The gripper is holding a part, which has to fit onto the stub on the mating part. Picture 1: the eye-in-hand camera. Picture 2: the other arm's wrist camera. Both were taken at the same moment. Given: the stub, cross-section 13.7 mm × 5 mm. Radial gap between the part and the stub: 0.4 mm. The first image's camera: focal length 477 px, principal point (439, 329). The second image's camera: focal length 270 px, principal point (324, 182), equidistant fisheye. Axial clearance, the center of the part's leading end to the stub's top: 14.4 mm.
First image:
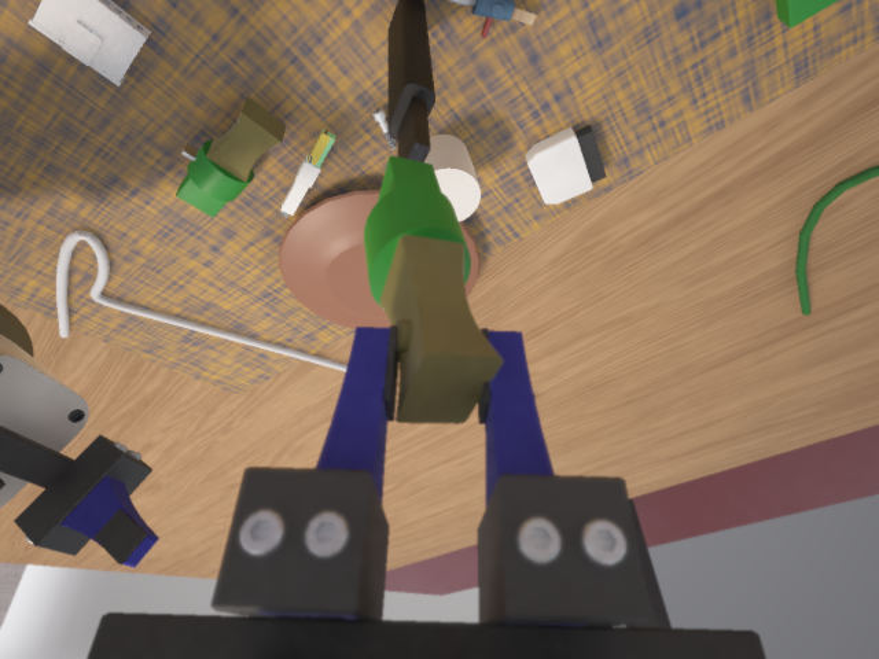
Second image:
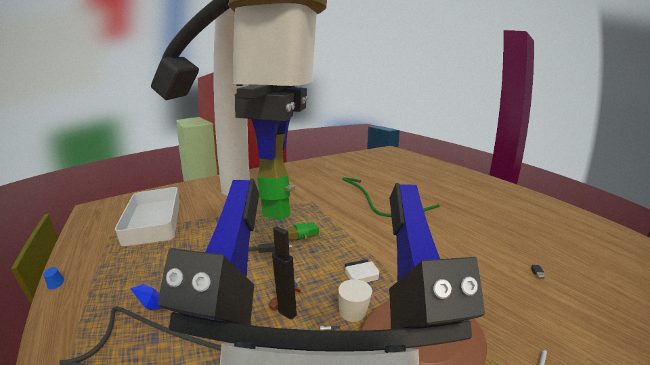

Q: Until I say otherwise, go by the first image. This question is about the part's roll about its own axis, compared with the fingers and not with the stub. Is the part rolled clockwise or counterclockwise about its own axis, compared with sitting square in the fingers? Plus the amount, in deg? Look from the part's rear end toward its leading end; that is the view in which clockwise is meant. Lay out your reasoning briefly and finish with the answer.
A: Across its leading end, its midline runs from (380, 190) to (422, 198)
Square in the fingers, that would run from (379, 196) to (423, 192)
So it's rolled about 17° clockwise
=> 17 deg clockwise

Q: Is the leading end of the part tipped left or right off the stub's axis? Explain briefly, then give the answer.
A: Leading end at (401, 194)
50 mm back along its center line: (432, 328)
If it were straight, that would be at (405, 343)
The difference has a component of 27.3 px right
At about 4.84 px/mm, that's 27.3 / 4.84 = 5.6 mm
Its rear end leans asin(5.6 / 50) = 6° that way, so its leading end points left
=> left

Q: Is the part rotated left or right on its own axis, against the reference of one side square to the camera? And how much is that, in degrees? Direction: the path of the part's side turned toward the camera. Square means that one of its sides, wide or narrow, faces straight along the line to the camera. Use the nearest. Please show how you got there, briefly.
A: Across its leading end, its midline runs from (380, 190) to (422, 198)
Square to the camera, that would run from (380, 199) to (423, 189)
So it's rolled about 26° right
=> 26 deg right

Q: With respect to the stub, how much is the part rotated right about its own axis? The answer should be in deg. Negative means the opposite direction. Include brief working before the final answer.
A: Across its leading end, its midline runs from (380, 190) to (422, 198)
Matched to the stub, that would run from (380, 188) to (421, 200)
So it's rolled about 6° left
=> -6

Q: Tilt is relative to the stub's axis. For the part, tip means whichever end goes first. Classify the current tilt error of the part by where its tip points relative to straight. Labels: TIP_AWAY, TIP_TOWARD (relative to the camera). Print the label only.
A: TIP_AWAY

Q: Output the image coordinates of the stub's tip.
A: (414, 167)

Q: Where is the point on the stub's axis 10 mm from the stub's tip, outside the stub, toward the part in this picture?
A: (415, 188)

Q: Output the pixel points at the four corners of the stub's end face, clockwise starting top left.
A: (416, 146), (429, 151), (412, 186), (399, 182)

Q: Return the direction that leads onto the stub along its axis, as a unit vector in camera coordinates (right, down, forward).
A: [-0.06, -0.80, 0.60]

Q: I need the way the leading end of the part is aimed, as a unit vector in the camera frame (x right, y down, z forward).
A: [-0.18, -0.73, 0.66]

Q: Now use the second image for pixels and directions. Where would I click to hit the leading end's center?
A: (276, 215)

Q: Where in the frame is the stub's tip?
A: (280, 228)

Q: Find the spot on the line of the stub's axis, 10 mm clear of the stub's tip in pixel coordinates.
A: (279, 218)

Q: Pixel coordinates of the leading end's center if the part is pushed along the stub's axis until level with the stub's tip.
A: (277, 230)

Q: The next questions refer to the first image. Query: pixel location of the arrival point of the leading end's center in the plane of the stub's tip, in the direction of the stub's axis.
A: (400, 163)

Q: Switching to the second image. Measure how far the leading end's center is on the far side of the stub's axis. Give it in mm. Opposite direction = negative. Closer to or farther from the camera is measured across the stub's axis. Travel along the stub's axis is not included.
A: -3.0

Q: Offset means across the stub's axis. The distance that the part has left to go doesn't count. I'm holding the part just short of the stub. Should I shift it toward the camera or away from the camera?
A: I should shift it away from the camera.
